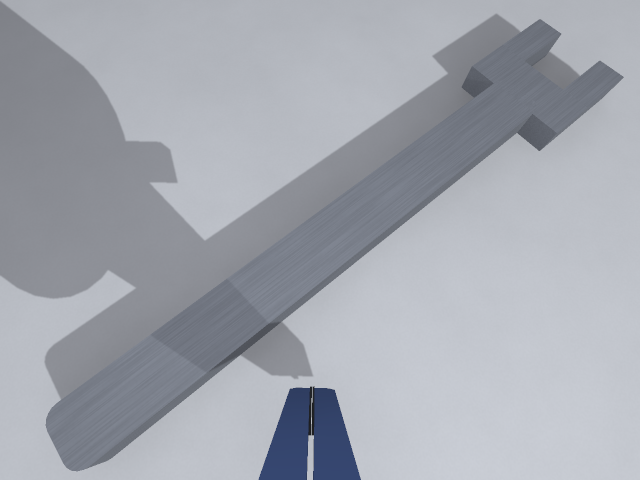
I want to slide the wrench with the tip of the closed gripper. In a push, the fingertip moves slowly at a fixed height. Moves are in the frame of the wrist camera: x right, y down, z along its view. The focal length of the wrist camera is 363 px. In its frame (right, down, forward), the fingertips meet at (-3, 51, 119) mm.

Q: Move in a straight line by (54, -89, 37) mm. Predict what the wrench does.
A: It slides along with almost no turn.

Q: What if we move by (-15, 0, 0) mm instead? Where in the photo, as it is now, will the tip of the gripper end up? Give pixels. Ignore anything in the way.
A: (266, 395)
